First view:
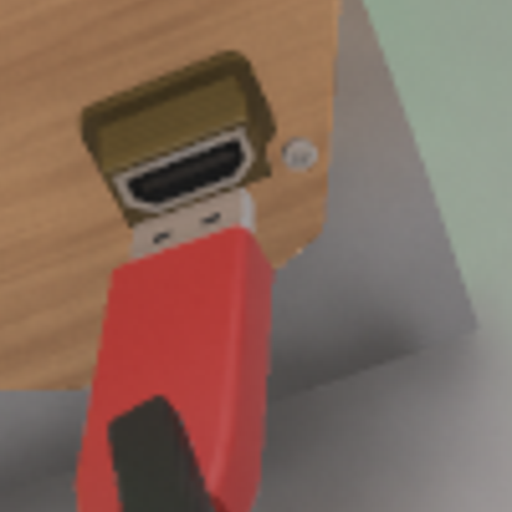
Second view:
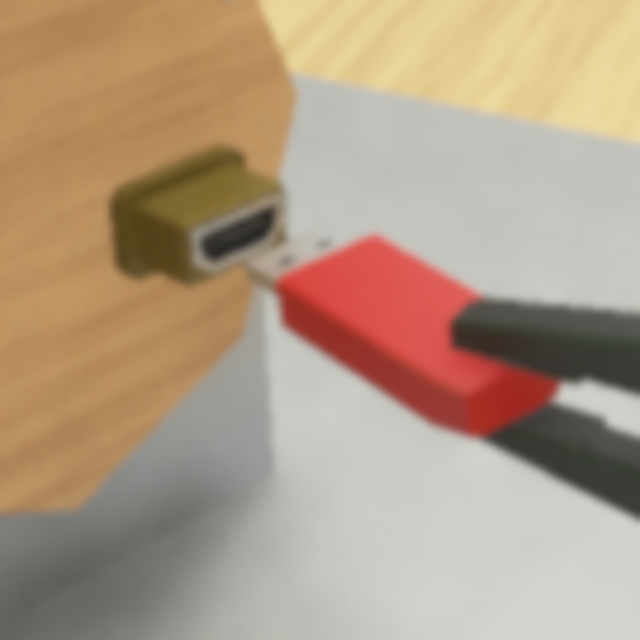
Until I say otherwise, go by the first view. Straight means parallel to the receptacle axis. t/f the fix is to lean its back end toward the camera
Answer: true

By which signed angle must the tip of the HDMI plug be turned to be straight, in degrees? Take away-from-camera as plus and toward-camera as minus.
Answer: +2°

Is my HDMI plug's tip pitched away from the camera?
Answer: No.

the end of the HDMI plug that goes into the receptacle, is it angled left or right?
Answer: right

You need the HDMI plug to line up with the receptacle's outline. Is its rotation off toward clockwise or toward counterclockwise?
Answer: It's off toward counterclockwise.
